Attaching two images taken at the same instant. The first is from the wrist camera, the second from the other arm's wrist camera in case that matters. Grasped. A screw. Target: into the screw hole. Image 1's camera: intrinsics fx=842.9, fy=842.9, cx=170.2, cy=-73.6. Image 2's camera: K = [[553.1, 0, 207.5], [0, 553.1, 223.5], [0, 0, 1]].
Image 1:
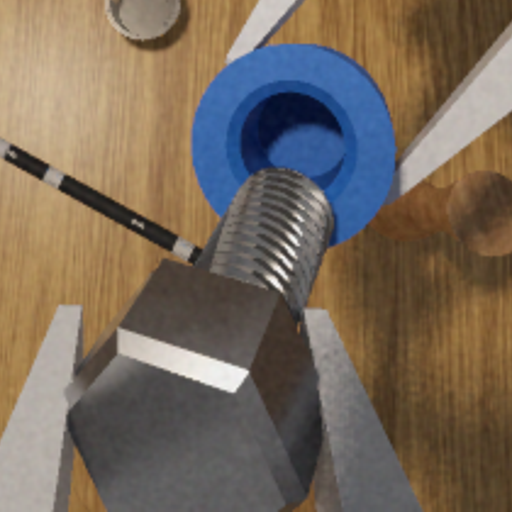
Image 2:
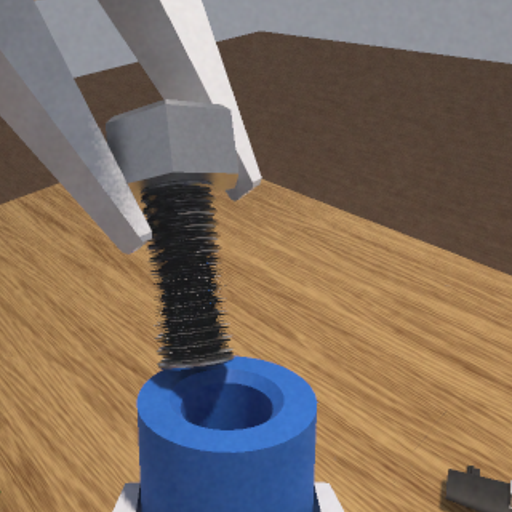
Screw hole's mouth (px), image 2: (226, 396)
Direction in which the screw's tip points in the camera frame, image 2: [0.11, 0.98, -0.13]
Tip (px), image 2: (196, 363)
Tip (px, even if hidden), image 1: (285, 210)

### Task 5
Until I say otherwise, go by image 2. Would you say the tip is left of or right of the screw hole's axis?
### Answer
Left
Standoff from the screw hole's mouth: 2.7 mm
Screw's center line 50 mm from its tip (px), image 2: (169, 122)
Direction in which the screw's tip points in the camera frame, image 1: [0.36, -0.21, 0.91]
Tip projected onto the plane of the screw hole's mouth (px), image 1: (287, 206)
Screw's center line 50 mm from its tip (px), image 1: (170, 456)

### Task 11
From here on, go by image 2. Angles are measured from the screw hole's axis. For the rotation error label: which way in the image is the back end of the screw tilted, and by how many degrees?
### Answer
Left, 6°

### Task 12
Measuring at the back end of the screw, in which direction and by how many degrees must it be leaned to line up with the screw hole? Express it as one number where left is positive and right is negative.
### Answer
-6°
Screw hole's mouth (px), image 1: (290, 146)

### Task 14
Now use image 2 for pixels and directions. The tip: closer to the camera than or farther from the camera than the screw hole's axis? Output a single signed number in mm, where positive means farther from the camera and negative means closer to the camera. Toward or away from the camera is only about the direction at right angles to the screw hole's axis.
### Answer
7.6

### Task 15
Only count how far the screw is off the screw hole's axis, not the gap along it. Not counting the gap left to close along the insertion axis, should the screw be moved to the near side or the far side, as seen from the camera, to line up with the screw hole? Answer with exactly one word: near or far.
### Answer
near
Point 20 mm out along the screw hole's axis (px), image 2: (226, 295)
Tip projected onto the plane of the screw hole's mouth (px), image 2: (196, 376)

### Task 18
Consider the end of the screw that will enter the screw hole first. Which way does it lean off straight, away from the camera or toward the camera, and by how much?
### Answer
Toward the camera, 21°

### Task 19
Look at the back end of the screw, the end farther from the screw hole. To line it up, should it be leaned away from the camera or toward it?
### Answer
Toward it
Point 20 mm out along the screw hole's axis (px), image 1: (276, 163)

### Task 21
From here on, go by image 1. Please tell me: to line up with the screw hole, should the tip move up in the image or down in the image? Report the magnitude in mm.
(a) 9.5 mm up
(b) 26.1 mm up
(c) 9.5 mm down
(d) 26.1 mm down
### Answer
a

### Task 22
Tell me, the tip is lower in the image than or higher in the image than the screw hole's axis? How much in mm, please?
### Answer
Lower, 9.5 mm
